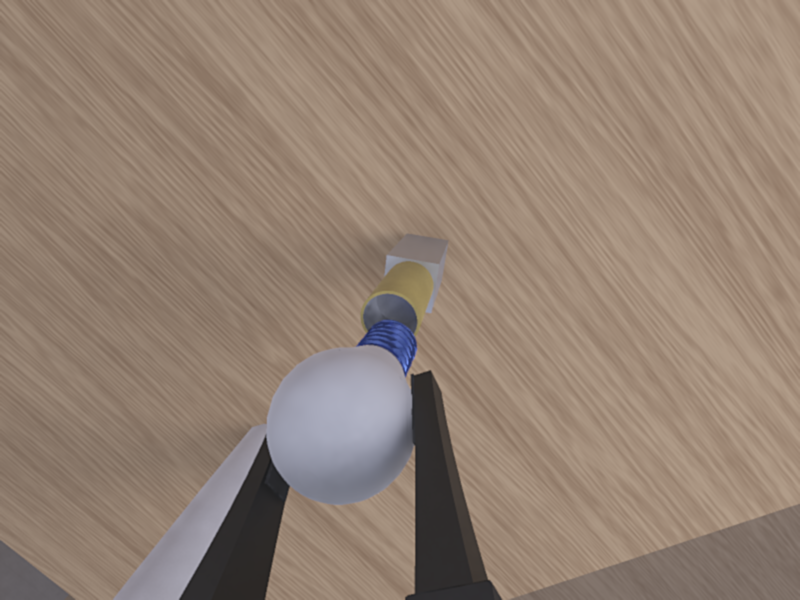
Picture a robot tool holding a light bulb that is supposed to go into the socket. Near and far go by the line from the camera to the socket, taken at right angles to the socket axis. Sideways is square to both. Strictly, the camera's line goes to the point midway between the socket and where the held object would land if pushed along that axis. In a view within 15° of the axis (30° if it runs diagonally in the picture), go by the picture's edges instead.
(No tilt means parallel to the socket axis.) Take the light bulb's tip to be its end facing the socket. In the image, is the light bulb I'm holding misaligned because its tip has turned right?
Yes

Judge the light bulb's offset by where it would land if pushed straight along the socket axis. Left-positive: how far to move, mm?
6.1 mm

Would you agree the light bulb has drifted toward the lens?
No

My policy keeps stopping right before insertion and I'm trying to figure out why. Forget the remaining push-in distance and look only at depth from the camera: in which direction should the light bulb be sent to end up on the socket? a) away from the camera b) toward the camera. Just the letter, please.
b

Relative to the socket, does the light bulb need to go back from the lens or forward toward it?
Forward toward the lens, 6.1 mm.

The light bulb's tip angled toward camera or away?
toward

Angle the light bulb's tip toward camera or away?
away
